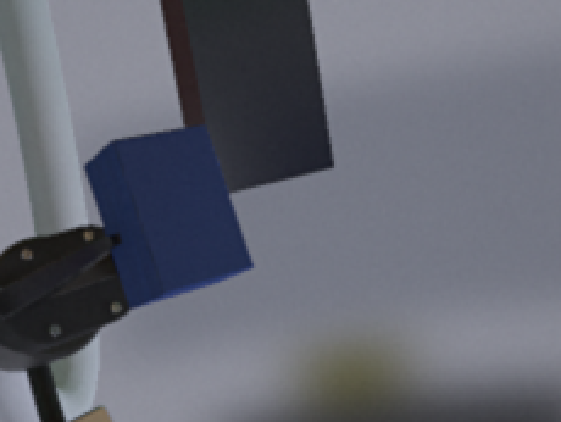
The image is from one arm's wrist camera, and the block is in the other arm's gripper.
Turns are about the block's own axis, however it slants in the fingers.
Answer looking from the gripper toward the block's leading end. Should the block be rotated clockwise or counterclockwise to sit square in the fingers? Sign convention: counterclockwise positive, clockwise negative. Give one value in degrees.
-3

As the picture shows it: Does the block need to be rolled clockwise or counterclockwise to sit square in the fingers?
counterclockwise

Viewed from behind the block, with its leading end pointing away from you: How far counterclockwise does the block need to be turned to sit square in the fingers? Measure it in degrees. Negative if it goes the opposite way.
-3

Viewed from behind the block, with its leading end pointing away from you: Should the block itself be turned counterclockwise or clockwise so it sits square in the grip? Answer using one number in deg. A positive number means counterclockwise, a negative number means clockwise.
-3
